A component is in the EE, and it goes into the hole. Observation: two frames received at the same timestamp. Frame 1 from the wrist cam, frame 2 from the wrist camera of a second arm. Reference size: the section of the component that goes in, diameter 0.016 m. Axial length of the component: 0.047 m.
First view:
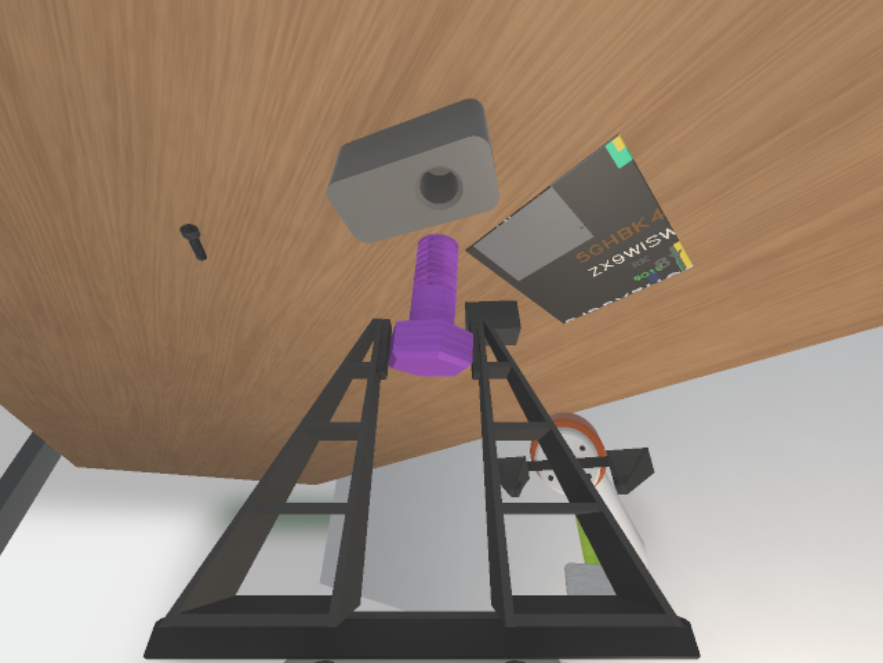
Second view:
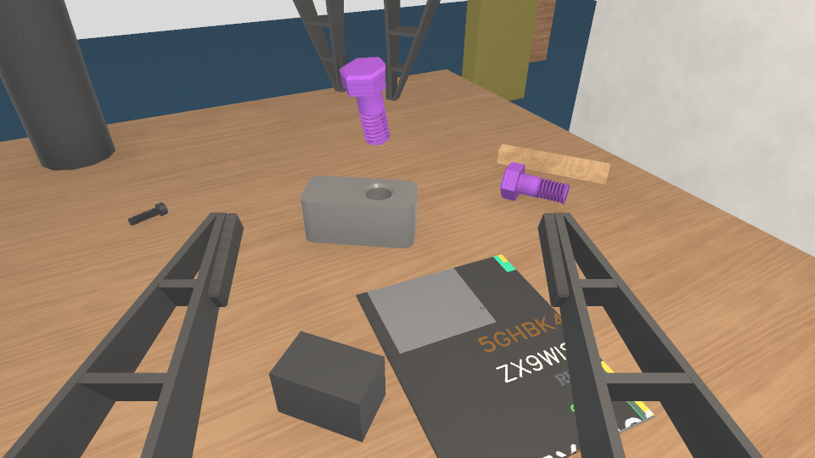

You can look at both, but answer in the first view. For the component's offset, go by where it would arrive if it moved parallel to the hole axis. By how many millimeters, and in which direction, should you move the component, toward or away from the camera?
1 mm away from the camera

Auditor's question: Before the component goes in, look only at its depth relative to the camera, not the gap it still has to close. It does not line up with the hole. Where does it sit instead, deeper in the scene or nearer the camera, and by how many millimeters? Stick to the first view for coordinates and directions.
Nearer the camera, 1 mm

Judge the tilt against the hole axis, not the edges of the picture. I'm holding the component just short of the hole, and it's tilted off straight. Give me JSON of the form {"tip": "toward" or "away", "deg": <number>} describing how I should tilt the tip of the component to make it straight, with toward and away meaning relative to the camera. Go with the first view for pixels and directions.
{"tip": "away", "deg": 11.0}

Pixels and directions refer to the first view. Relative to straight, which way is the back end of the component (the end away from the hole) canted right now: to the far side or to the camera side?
Far side

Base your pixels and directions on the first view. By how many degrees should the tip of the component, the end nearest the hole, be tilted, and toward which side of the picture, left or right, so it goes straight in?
3.8° to the left

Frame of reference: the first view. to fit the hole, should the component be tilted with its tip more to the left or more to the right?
left

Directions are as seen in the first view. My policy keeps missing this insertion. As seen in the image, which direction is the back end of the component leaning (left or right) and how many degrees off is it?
Left, 3.8 degrees
